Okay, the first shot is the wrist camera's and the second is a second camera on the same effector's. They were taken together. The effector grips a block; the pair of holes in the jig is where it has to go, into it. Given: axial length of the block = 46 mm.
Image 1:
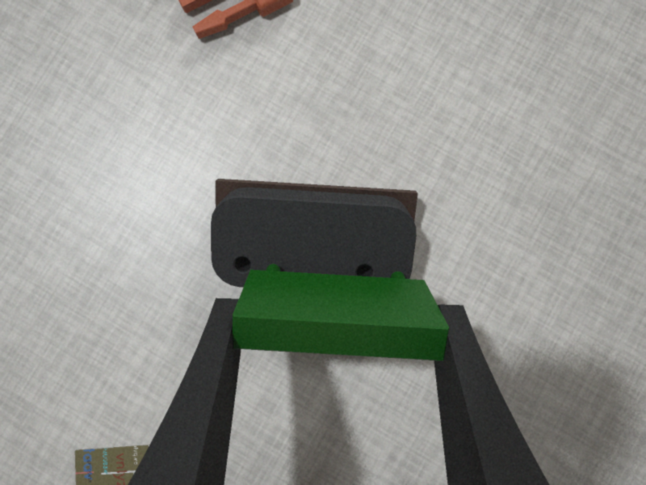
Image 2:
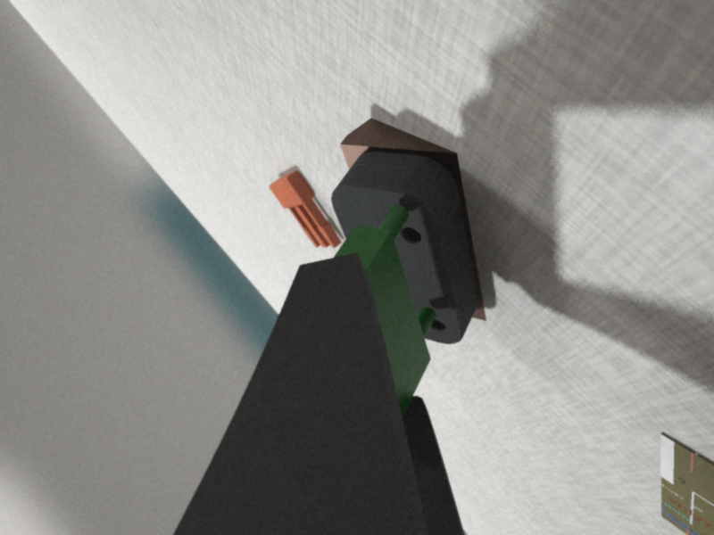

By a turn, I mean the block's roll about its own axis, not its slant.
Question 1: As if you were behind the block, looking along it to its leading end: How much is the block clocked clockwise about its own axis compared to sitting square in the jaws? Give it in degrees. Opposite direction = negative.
2.3
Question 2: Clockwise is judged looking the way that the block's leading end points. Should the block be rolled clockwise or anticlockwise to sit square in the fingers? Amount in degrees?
2.3° anticlockwise
